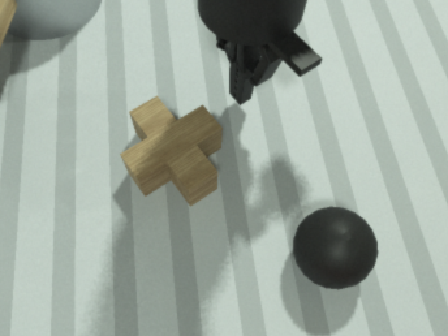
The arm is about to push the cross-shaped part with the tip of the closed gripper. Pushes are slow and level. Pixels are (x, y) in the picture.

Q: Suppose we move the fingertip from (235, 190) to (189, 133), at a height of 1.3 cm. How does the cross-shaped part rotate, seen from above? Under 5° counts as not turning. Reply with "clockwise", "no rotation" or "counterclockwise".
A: counterclockwise
